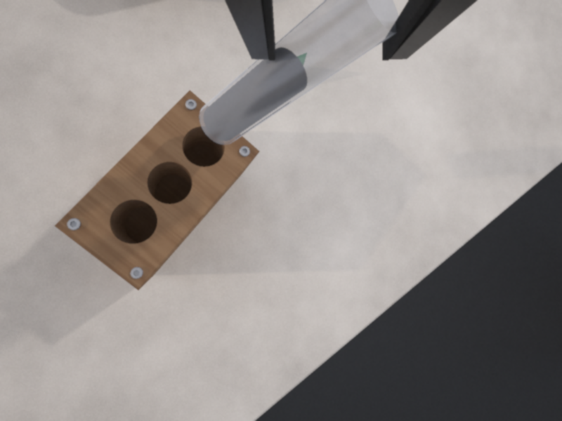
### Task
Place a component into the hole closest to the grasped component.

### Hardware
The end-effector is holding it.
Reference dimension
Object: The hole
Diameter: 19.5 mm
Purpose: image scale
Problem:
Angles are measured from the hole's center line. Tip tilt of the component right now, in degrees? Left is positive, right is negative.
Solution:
+26°
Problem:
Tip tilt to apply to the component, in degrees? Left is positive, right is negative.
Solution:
-26°
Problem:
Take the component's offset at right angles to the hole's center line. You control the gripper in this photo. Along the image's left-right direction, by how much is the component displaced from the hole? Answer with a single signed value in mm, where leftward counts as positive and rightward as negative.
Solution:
-4.3 mm
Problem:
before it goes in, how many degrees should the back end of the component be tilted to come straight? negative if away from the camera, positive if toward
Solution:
+18°
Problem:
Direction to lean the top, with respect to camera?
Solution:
Toward the camera.
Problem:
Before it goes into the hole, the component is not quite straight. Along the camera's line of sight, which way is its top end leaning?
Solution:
Away from the camera
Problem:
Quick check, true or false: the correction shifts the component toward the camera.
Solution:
True
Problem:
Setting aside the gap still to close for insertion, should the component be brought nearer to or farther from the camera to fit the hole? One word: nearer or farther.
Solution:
nearer
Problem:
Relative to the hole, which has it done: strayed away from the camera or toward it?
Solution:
away
